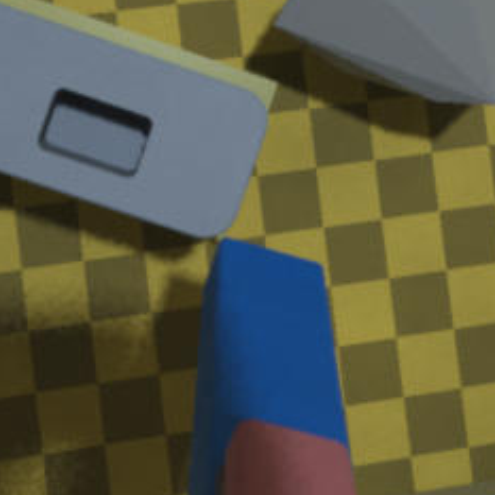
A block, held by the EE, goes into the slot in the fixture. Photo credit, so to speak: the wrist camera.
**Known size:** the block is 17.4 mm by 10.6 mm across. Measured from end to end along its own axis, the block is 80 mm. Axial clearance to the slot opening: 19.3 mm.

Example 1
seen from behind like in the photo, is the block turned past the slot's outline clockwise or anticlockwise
anticlockwise
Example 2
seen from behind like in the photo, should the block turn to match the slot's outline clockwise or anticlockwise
clockwise
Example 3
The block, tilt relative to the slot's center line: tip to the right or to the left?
Right
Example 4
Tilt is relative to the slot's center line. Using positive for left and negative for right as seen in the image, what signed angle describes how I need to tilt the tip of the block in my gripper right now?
4.8°
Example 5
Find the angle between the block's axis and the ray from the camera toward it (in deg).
27.7°
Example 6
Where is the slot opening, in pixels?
(95, 133)
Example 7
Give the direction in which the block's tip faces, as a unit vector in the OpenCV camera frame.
[-0.02, -0.26, 0.97]
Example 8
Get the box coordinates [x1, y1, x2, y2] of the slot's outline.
[34, 85, 155, 180]
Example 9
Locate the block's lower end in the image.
(263, 276)
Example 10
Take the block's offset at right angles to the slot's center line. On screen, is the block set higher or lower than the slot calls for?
lower
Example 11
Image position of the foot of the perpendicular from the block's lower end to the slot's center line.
(89, 139)
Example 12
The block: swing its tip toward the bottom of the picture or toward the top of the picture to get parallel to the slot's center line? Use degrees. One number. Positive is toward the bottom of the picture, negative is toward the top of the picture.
17.2
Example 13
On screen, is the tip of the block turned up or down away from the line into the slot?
up
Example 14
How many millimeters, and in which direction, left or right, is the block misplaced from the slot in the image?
28 mm, right
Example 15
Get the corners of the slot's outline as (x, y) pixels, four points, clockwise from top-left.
(56, 85), (155, 119), (133, 180), (34, 147)
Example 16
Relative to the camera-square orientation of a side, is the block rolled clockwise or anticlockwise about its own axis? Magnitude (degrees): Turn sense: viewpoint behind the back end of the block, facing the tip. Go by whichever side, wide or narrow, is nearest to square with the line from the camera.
Clockwise, 19.4°
